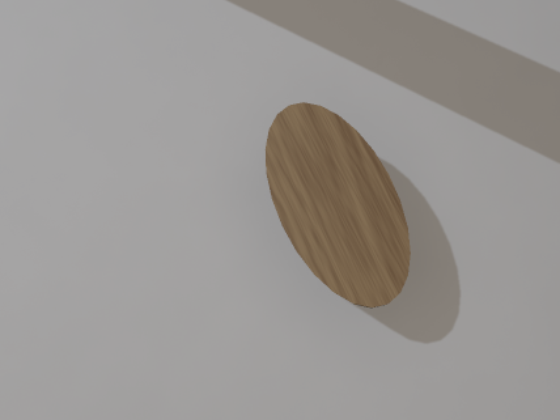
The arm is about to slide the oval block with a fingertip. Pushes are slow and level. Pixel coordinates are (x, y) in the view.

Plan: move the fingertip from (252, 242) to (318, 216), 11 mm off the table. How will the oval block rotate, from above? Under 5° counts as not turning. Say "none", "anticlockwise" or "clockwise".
none
